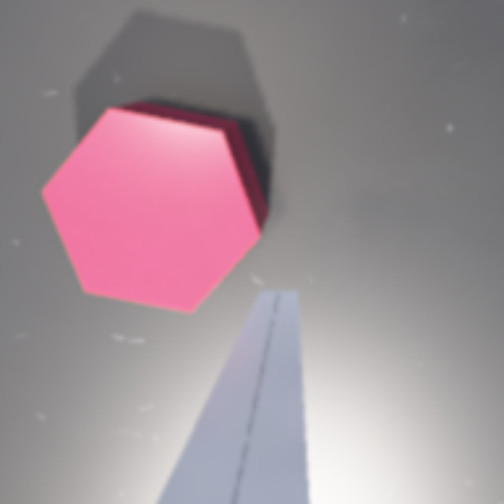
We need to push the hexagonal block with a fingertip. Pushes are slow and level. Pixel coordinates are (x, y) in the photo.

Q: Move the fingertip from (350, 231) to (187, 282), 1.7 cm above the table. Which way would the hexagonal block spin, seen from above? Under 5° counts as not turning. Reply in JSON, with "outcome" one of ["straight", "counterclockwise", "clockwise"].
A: {"outcome": "clockwise"}
